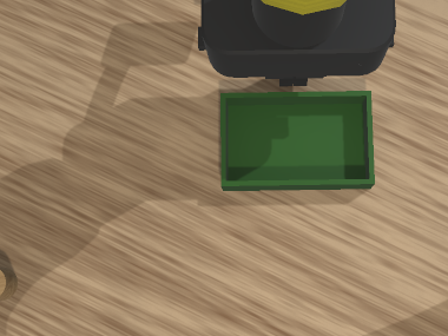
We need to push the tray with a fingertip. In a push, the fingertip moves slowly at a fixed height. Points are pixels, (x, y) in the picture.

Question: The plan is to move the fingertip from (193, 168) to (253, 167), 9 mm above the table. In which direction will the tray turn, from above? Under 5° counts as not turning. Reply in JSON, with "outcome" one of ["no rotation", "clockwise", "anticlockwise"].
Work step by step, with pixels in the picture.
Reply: In the picture, it goes mostly right.
The center of mass is at (296, 142).
The push's line passes below the center of mass.
Pushing right, below the center of mass, turns it counterclockwise.
Answer: {"outcome": "anticlockwise"}
